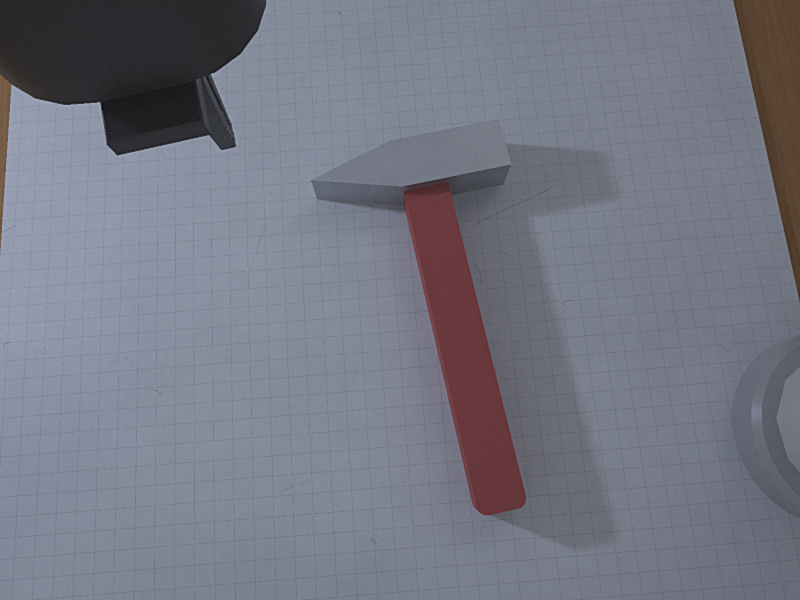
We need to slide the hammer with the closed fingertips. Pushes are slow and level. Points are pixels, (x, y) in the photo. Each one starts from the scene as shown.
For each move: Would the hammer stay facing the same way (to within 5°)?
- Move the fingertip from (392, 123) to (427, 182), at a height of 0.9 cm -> Yes.
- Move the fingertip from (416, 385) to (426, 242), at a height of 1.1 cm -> No.
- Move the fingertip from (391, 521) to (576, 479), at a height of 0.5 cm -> No.
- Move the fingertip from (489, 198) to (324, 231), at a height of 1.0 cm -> No.
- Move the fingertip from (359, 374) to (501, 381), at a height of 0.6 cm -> No.
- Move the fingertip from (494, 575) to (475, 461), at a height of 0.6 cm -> Yes.
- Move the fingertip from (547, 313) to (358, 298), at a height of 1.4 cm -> No.
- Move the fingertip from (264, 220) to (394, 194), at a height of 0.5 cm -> No.
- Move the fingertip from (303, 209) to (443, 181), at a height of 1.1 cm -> Yes.
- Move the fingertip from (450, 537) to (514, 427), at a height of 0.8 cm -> No.
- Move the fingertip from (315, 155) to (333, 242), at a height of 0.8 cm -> No.
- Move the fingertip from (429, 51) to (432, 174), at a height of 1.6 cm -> Yes.
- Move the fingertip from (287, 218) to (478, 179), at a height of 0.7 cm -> No.
